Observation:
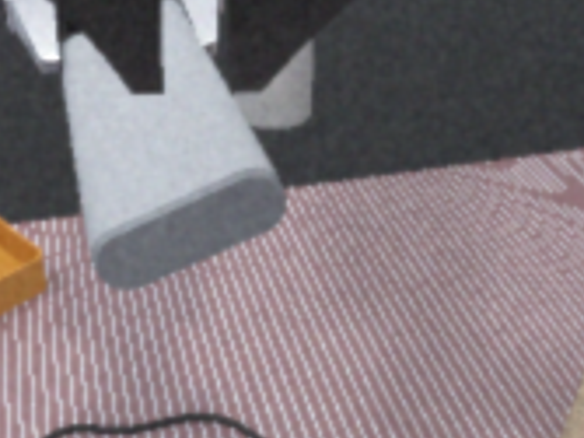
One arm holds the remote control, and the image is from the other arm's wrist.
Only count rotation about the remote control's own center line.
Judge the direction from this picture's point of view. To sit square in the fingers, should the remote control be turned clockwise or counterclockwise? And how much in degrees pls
Clockwise, 20 deg
